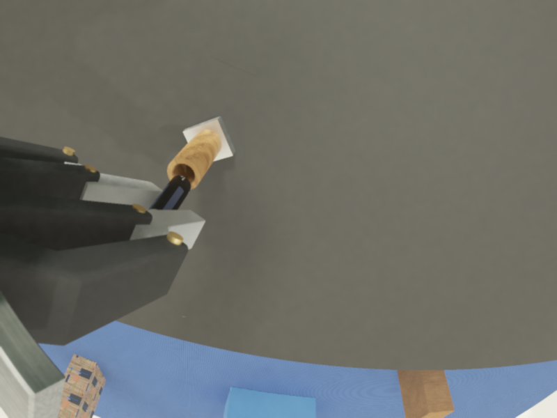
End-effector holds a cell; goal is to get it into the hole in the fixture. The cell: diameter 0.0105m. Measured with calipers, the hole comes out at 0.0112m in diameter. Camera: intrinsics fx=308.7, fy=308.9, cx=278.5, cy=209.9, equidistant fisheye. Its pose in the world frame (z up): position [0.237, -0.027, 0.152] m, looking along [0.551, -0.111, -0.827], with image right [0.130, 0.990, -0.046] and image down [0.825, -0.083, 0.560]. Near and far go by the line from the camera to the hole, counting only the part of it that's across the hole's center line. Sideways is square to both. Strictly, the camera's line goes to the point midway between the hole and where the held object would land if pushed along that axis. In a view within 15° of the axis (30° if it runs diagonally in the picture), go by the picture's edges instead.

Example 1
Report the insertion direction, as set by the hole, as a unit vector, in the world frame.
[-0.01, 0.08, -1.00]
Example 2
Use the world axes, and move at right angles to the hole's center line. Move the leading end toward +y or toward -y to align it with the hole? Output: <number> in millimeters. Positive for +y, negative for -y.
1.4
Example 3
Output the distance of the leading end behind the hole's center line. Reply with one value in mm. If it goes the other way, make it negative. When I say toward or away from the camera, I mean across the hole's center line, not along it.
3.7
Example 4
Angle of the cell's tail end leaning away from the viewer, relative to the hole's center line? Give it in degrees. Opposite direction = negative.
0.0
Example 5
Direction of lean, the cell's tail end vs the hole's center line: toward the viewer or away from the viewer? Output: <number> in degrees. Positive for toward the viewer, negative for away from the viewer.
0.0
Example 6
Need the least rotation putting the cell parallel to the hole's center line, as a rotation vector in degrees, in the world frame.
[0, 0, 0]
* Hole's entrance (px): x=183, y=174
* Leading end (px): x=181, y=184
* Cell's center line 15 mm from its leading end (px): x=168, y=202
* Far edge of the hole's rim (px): x=177, y=181
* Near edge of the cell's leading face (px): x=186, y=177
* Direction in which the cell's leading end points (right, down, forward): [0.12, -0.58, 0.81]
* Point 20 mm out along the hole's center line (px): x=166, y=197
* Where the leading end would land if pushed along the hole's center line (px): x=183, y=181
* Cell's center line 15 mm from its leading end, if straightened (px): x=168, y=202
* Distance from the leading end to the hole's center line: 4.2 mm
